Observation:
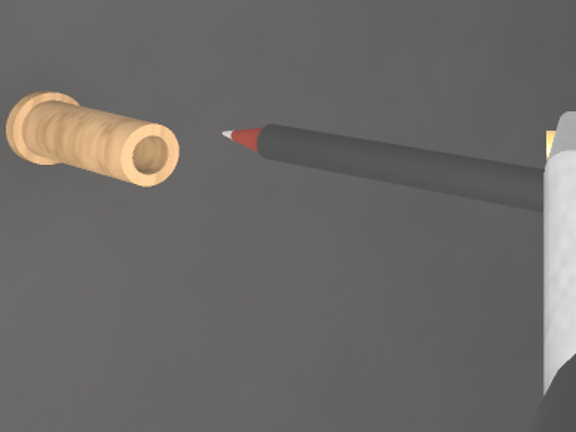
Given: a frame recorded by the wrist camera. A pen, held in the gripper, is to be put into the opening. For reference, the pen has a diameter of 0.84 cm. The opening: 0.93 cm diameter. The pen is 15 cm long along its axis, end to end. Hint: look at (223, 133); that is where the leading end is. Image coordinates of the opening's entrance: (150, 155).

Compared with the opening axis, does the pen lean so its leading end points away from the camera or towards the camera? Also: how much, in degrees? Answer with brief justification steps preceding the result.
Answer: Leading end at (223, 133)
50 mm back along its center line: (380, 161)
If it were straight, that would be at (376, 168)
The difference has a component of 2.6 px away from the camera
At about 3.27 px/mm, that's 2.6 / 3.27 = 0.8 mm
Its back end leans asin(0.8 / 50) = 1° that way, so its leading end points towards the camera
Answer: Towards, 1°

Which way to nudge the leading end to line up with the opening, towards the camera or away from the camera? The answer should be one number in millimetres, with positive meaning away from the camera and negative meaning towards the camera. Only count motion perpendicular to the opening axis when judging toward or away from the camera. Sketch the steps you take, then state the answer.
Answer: Leading end at (223, 133), opening at (150, 155)
Gap along the axis ≈ 10.0 mm
Pushed straight in, it lands at (197, 127)
Its miss has a component of 36.3 px away from the camera
Scale that way ≈ 3.64 px/mm
Offset = 36.3 / 3.64 = 10.0 mm
Answer: -10.0
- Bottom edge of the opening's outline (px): (145, 174)
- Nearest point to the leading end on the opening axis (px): (177, 162)
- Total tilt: 2°
